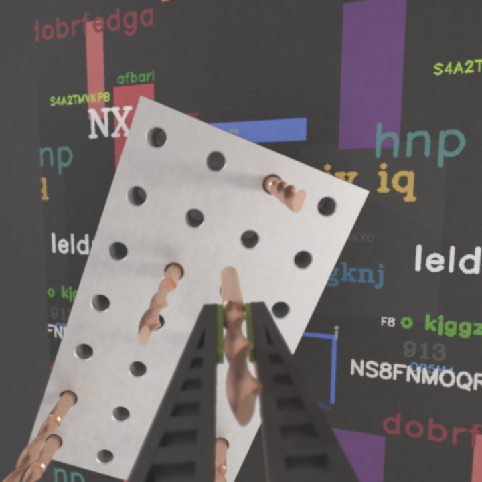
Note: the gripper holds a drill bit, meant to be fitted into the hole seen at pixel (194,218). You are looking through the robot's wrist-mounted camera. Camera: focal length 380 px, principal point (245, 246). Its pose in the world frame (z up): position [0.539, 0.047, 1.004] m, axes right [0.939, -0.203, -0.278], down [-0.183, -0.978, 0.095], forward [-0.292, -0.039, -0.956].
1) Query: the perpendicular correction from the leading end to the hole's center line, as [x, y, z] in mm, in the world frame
[-10.0, 20.2, 7.3]
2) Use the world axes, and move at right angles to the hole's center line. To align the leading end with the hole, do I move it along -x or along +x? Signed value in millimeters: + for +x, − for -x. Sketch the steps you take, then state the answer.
Move right ≈ -15.6 mm, along [0.93, -0.19, -0.32]
Move toward the bottom of the picture ≈ -17.9 mm, along [-0.25, -0.96, -0.13]
x: -15.6 × 0.93 + -17.9 × -0.25 = -10.0 mm
Answer: -10.0
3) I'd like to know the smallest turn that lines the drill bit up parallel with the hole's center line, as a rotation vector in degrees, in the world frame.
[1, -2, -1]
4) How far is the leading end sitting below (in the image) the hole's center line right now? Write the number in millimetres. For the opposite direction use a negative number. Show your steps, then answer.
Leading end at (229, 274), hole at (194, 218)
Gap along the axis ≈ 28.0 mm
Pushed straight in, it lands at (229, 256)
Its miss has a component of 38.0 px toward the bottom of the picture
Scale that way ≈ 2.13 px/mm
Offset = 38.0 / 2.13 = 17.8 mm
Answer: 17.8
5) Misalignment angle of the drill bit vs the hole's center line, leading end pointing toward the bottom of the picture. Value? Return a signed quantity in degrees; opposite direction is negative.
2
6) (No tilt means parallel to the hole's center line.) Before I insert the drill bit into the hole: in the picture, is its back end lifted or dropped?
Lifted
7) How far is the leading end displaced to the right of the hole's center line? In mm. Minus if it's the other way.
15.6
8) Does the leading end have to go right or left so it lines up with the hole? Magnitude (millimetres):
15.6 mm left
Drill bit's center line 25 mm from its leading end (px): (231, 294)
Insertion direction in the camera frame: [-0.05, -0.23, 0.97]
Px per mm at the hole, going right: 2.2
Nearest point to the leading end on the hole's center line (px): (187, 230)
